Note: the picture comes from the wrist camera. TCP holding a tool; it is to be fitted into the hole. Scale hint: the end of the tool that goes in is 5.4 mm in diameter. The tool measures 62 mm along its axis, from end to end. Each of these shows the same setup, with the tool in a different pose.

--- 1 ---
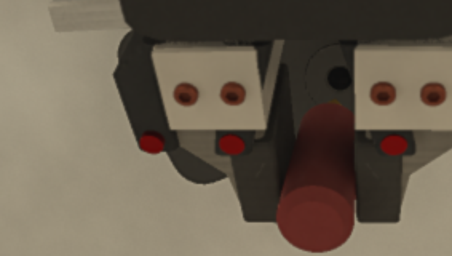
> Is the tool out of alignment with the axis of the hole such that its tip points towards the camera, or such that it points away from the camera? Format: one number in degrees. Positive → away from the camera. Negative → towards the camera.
0
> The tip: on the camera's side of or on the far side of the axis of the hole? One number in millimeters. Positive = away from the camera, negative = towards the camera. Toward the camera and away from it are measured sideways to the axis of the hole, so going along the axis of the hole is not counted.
-1.9
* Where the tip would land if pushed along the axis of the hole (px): (339, 73)

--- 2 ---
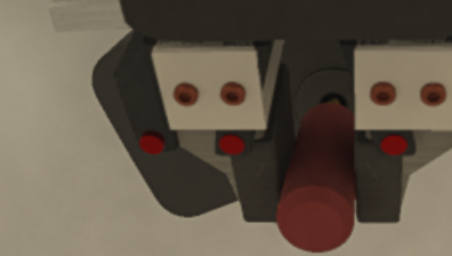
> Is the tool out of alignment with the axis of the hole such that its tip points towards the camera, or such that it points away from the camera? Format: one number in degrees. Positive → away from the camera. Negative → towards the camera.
0
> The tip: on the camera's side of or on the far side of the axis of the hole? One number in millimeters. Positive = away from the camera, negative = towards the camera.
-3.4
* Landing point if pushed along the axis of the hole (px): (335, 95)

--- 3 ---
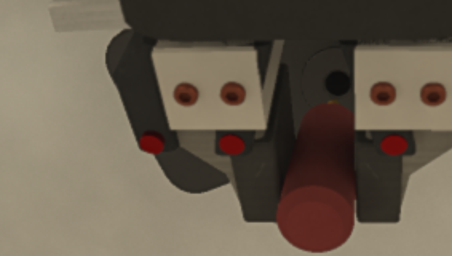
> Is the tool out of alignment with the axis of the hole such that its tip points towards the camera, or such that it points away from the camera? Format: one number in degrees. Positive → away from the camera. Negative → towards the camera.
0
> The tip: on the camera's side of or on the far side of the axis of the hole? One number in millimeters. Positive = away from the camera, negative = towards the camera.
0.0
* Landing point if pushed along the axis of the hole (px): (337, 84)

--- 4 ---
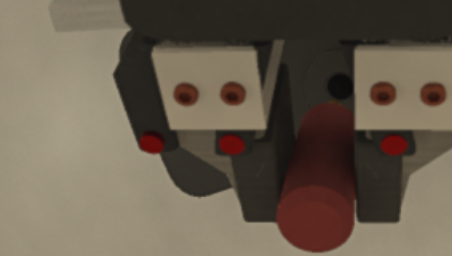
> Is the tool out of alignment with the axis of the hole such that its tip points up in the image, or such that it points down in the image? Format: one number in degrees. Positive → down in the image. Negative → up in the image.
-7
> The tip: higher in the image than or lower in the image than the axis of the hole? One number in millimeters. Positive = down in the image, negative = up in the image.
+1.5
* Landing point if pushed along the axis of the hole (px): (340, 93)

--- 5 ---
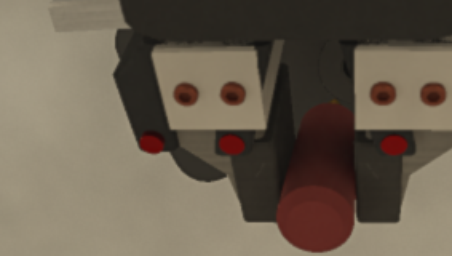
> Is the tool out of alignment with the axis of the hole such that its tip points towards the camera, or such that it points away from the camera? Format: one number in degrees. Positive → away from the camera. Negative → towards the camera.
0
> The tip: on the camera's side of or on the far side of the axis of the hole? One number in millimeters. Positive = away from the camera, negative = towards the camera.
+6.8
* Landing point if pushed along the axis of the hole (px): (336, 89)

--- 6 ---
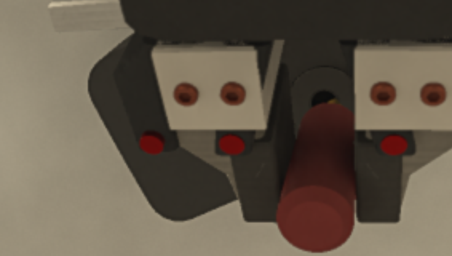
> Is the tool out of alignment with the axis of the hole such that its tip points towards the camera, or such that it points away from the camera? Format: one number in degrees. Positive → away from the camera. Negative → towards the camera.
-4
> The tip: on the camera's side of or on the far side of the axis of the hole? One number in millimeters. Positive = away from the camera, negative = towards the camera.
-4.7
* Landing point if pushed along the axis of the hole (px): (333, 87)

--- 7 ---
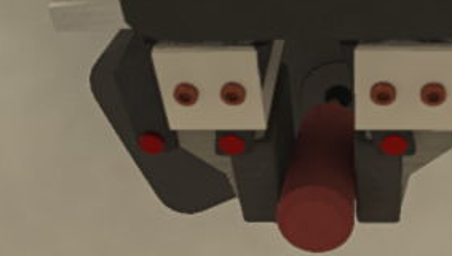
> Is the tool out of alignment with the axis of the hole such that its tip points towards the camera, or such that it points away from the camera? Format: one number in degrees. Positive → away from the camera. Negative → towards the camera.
+4
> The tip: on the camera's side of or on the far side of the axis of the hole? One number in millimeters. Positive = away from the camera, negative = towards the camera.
-2.3
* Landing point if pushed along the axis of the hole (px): (334, 91)

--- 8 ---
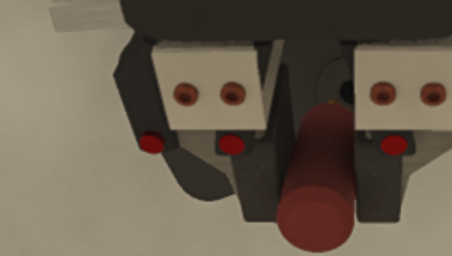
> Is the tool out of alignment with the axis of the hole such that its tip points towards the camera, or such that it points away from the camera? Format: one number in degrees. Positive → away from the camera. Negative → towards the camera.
0
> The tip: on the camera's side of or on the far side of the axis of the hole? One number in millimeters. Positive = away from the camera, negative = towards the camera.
-1.6
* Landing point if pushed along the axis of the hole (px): (337, 85)
